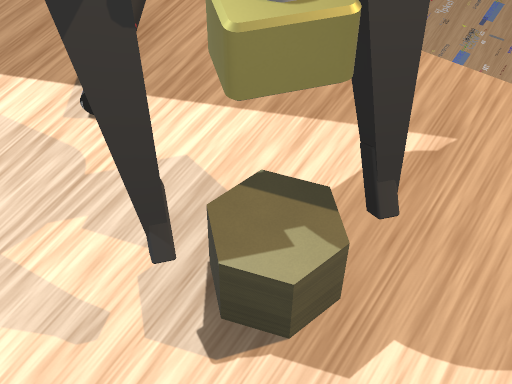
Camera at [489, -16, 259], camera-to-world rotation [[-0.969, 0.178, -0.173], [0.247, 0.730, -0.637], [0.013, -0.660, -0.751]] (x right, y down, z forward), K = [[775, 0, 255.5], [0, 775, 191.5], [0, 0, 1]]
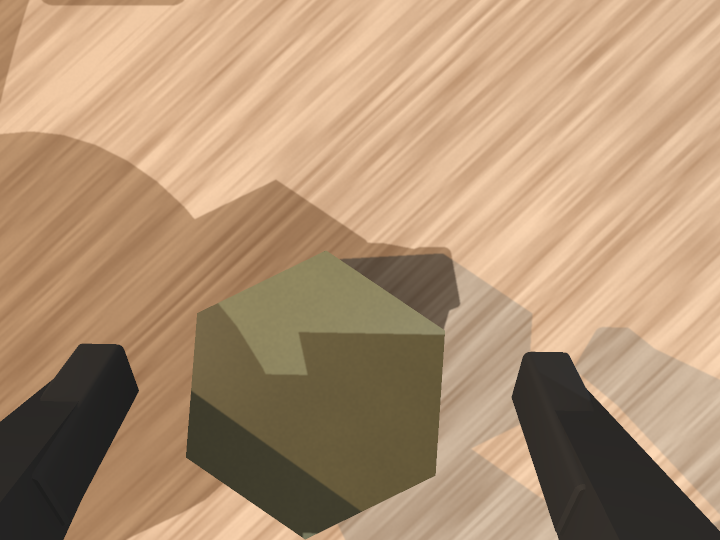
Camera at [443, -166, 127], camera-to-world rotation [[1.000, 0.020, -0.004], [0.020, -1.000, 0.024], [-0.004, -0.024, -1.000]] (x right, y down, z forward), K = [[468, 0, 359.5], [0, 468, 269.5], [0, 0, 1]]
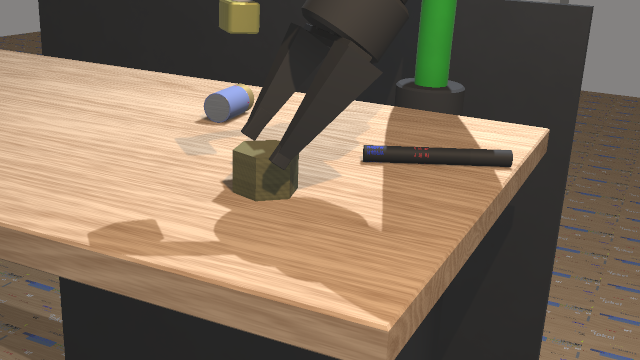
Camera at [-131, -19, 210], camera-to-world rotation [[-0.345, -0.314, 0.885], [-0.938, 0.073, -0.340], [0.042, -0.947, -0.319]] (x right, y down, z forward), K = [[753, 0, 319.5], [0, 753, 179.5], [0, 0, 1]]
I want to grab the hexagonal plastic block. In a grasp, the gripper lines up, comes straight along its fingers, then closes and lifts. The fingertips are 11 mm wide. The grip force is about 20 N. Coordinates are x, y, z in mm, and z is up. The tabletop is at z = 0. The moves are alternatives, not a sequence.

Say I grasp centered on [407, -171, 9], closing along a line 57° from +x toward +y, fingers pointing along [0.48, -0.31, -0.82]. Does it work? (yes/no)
no

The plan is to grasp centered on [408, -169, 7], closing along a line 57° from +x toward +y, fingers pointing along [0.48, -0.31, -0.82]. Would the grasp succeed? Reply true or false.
false

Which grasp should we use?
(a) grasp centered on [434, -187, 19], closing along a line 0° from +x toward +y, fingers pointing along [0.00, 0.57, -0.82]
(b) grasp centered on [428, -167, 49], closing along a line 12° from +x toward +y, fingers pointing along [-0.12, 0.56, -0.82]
(a)

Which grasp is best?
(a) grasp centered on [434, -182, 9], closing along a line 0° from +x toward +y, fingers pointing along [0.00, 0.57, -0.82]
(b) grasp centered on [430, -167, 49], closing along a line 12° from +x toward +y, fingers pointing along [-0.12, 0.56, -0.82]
(a)

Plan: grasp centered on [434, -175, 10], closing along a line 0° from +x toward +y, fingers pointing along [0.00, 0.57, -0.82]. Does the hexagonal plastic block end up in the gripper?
Yes

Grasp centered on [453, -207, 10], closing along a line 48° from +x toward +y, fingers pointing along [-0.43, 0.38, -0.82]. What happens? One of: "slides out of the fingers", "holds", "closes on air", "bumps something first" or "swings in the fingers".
slides out of the fingers

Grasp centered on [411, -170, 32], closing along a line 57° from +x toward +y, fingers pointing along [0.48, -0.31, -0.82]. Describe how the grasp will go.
A finger catches its edge, and pushes it aside.
